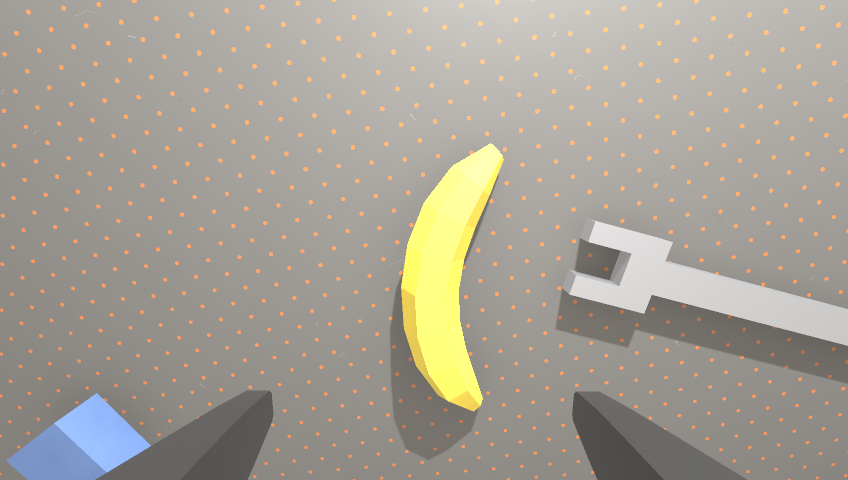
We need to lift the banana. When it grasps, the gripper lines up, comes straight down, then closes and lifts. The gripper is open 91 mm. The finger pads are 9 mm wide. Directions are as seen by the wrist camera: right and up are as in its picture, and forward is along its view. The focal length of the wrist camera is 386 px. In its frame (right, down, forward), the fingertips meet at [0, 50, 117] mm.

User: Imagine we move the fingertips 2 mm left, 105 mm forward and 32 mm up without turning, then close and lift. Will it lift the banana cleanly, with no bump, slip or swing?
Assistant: Yes

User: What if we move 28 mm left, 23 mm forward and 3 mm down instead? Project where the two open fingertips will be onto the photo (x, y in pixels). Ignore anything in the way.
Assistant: [220, 384] and [471, 384]

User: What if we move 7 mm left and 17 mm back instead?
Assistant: [221, 430] and [571, 431]
